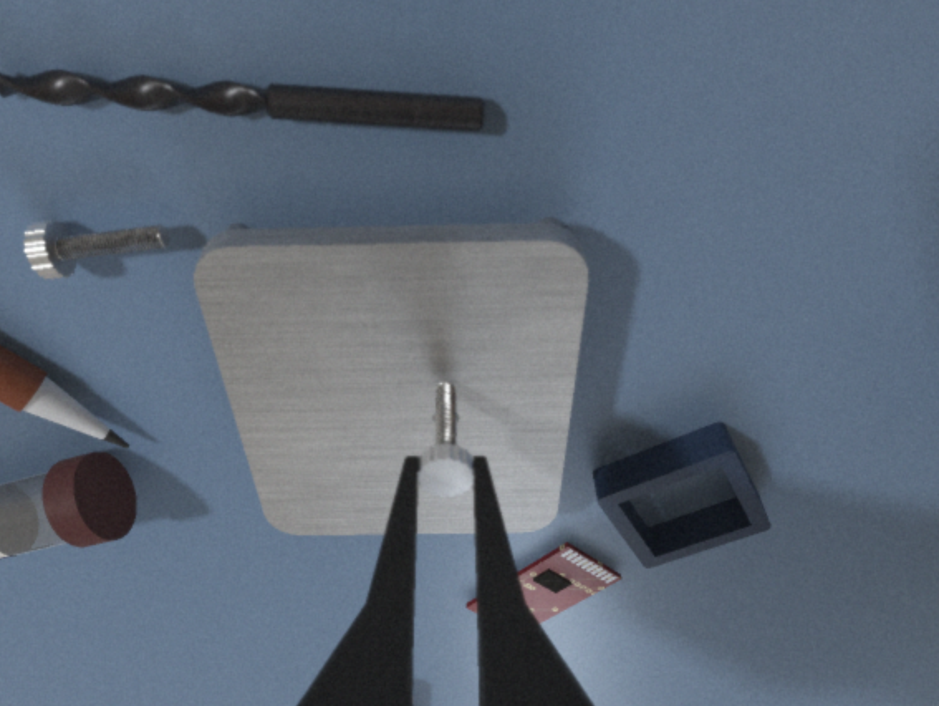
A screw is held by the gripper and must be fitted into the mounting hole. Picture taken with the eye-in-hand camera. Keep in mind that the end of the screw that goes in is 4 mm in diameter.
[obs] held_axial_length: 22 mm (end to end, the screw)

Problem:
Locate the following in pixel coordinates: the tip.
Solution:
(445,389)
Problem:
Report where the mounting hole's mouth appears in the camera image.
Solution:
(446,418)
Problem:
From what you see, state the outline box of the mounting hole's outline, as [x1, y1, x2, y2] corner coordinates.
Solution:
[432, 408, 459, 427]
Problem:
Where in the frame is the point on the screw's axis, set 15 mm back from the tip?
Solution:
(445,447)
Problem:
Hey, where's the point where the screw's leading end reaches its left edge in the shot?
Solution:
(435,389)
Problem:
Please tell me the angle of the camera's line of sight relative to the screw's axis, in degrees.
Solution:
41.1
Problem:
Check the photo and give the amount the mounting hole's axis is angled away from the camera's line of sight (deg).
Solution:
43.2
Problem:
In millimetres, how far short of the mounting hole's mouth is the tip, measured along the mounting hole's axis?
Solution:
1.7 mm
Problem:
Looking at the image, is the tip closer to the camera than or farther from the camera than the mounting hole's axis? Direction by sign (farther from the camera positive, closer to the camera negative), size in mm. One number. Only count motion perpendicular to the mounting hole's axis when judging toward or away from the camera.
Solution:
-8.9
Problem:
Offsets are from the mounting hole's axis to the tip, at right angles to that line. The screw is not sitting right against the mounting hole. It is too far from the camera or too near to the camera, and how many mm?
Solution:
Too near to the camera, by 8.9 mm.
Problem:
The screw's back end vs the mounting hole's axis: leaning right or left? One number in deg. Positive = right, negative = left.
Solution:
0.0
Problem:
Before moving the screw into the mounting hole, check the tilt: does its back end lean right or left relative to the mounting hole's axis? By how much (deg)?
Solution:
0.0 deg
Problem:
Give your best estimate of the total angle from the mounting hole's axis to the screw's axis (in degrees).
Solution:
0.0
